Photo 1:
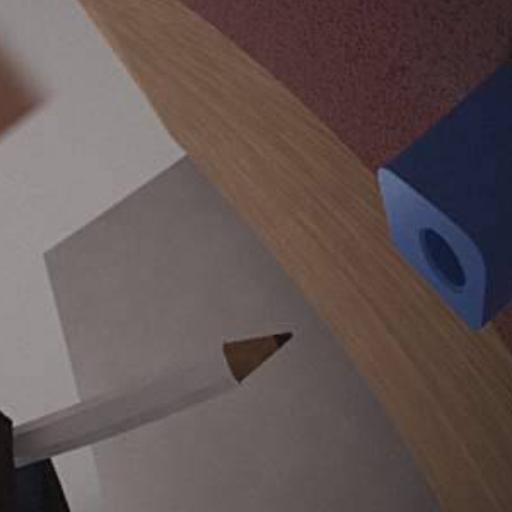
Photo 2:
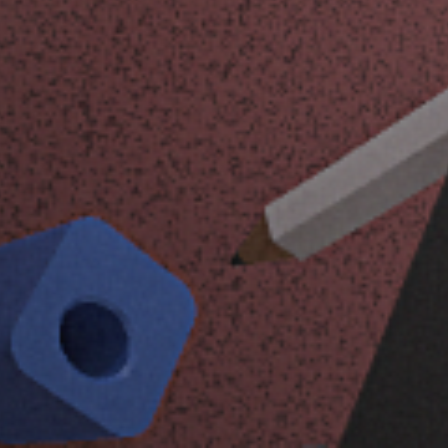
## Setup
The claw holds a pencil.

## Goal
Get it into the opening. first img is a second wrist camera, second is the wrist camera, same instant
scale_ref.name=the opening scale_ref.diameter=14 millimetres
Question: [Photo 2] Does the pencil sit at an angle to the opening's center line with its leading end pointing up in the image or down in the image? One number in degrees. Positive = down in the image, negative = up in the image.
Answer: 10.1

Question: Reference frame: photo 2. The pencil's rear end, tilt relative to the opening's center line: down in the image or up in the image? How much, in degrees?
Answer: 10.1 degrees up

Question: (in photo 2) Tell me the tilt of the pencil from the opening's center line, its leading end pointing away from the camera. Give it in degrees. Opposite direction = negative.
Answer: -5.9

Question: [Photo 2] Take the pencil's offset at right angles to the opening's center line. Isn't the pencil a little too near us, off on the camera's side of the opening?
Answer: No

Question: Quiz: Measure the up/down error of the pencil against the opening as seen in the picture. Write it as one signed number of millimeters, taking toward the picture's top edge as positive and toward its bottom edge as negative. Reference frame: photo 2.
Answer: +7.1 mm

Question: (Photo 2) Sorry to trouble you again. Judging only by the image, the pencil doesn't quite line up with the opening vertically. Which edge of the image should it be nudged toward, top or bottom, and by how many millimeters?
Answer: Bottom, 7.1 mm
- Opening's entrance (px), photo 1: (441, 260)
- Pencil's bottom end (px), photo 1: (291, 334)
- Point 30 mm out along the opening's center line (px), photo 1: (331, 345)
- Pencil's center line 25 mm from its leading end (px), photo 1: (190, 381)
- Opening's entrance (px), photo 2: (98, 339)
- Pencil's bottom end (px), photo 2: (232, 263)
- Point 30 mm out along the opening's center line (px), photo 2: (199, 318)
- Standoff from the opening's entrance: 35.4 mm
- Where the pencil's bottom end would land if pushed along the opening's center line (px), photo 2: (111, 296)
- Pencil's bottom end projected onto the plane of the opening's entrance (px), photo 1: (416, 240)
